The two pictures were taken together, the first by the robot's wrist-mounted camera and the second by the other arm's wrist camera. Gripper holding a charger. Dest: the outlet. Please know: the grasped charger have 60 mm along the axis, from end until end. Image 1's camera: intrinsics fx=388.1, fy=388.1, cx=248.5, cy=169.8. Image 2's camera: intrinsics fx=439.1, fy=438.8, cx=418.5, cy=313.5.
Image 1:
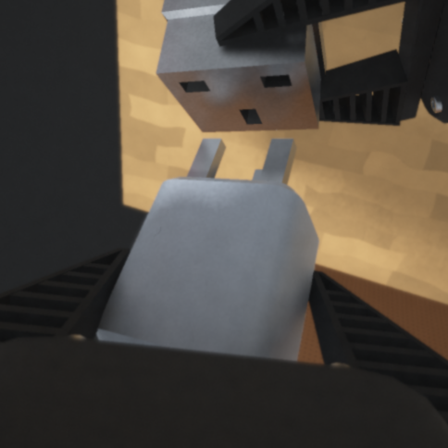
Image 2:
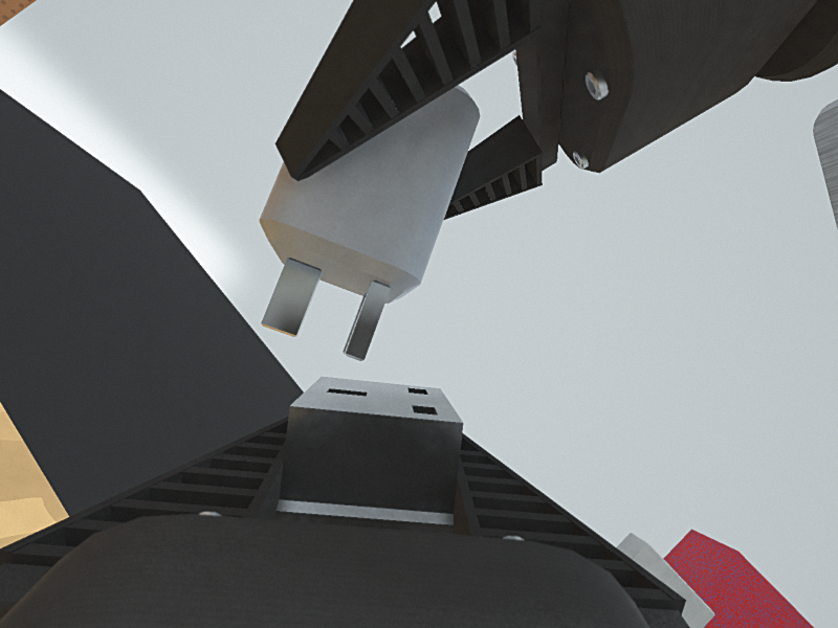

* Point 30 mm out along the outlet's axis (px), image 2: (394, 266)
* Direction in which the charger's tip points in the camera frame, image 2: [-0.33, 0.93, -0.13]
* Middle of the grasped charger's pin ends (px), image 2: (311, 343)
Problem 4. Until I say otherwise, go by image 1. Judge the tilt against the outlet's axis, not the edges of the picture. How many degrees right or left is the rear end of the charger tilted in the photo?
10° left.
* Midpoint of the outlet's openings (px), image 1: (244, 103)
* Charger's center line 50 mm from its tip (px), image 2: (386, 147)
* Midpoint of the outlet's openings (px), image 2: (379, 395)
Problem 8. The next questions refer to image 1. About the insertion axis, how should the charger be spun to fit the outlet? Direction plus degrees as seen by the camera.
CW 6°
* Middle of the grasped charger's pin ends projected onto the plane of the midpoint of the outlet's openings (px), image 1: (261, 131)
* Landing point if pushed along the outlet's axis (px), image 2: (306, 388)
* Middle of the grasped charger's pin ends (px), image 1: (258, 161)
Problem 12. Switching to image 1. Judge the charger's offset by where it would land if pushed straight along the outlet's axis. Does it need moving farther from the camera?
No.
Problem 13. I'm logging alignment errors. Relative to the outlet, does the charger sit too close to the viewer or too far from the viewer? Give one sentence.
It sits too far from the viewer.
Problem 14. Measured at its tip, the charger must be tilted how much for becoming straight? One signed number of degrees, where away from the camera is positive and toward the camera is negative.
-11°
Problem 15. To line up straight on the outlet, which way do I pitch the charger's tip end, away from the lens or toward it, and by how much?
Toward the lens, 11°
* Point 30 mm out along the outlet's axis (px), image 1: (231, 207)
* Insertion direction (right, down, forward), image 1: [0.10, -0.93, 0.36]
